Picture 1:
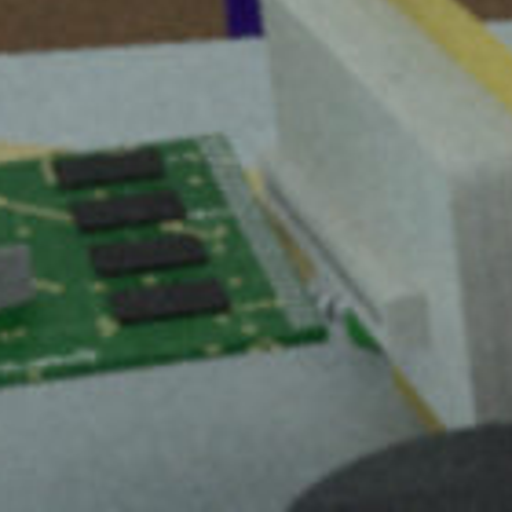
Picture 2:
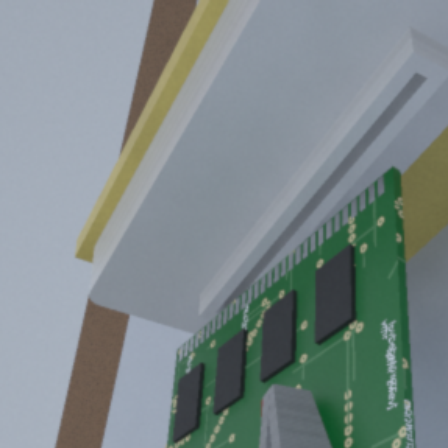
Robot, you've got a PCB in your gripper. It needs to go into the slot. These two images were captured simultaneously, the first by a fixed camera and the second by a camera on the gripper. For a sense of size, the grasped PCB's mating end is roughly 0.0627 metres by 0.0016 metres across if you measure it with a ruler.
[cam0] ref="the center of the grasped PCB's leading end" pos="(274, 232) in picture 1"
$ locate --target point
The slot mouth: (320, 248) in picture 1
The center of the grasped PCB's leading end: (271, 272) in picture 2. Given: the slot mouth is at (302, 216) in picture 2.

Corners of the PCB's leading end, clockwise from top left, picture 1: (225, 136), (327, 326), (328, 338), (226, 147)
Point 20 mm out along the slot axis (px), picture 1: (162, 277)
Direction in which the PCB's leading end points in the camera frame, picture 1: [0.98, -0.11, 0.19]
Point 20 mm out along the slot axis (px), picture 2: (305, 312)
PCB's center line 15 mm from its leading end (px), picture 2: (268, 341)
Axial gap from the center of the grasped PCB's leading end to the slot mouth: 3.3 mm
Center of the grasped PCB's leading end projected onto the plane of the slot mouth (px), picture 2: (271, 258)
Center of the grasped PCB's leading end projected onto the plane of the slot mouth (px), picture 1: (299, 227)
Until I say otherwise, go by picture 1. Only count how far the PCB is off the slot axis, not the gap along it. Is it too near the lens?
No
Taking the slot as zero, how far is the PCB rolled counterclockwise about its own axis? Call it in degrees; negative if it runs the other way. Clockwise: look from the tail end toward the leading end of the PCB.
-7
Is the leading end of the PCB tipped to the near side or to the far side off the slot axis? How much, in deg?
0°
